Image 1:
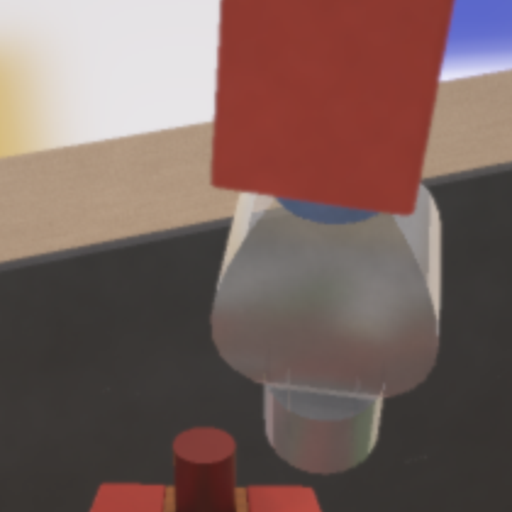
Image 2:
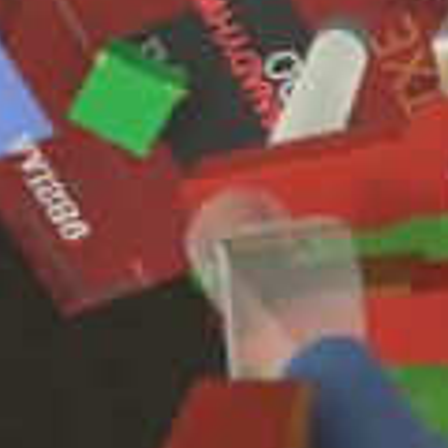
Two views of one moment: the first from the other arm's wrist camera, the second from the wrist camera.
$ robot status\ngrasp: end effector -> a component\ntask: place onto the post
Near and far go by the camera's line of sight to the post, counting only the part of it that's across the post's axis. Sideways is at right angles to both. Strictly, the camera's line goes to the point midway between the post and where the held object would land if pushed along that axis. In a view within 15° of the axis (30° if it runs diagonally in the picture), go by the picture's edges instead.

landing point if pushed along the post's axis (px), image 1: (318, 469)
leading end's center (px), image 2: (238, 235)
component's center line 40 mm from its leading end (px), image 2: (340, 401)
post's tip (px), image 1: (204, 444)
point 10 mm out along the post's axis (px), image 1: (202, 372)

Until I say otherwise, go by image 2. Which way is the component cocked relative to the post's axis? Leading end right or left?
left

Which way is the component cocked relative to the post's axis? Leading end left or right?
left

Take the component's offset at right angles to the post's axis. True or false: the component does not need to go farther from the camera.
False

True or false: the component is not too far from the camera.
True
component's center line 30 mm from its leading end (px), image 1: (330, 239)

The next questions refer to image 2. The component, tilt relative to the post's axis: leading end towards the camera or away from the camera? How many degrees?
away, 13°

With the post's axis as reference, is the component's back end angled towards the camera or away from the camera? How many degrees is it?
towards, 13°
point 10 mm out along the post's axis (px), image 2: (222, 355)
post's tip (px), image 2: (238, 312)
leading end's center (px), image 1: (320, 425)
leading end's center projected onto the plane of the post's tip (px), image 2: (247, 213)

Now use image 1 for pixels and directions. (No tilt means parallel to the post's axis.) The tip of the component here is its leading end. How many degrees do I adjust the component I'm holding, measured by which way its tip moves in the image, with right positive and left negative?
-2°

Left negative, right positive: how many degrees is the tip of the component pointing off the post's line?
2°
